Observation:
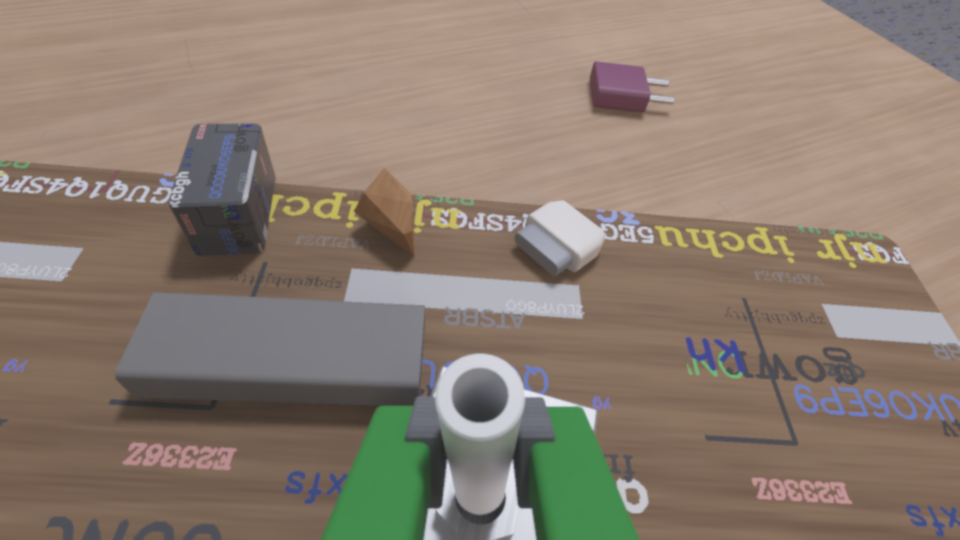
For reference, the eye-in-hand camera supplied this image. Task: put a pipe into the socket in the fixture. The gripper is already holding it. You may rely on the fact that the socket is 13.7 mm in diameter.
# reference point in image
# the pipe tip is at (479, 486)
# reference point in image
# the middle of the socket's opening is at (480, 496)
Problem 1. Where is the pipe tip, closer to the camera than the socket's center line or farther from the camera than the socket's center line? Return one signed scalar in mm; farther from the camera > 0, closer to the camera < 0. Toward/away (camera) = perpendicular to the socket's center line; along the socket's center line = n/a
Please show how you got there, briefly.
Leading end at (479, 486), socket at (480, 496)
Gap along the axis ≈ 7.1 mm
Pushed straight in, it lands at (477, 494)
Its miss has a component of 1.3 px farther from the camera
Scale that way ≈ 3.95 px/mm
Offset = 1.3 / 3.95 = 0.3 mm
Answer: 0.3

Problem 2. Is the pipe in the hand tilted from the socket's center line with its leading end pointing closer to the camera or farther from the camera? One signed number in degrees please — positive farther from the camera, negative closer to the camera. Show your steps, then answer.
Leading end at (479, 486)
50 mm back along its center line: (479, 428)
If it were straight, that would be at (504, 404)
The difference has a component of 30.1 px closer to the camera
At about 5.41 px/mm, that's 30.1 / 5.41 = 5.6 mm
Its rear end leans asin(5.6 / 50) = 6° that way, so its leading end points farther from the camera
Answer: 6

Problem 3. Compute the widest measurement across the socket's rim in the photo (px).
55 px

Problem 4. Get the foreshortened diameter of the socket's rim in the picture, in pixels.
51 px

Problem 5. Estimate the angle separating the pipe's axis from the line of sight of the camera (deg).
11°

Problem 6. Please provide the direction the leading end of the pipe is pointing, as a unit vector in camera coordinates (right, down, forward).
[0.00, 0.55, 0.84]

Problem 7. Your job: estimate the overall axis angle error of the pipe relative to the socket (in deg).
7°
